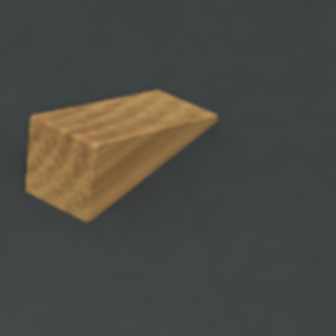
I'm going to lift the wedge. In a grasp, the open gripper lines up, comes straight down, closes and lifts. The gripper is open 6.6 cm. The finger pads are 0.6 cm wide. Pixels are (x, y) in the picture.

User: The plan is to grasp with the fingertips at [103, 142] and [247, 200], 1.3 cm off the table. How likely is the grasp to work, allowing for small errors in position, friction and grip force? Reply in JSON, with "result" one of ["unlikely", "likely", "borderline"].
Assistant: {"result": "unlikely"}
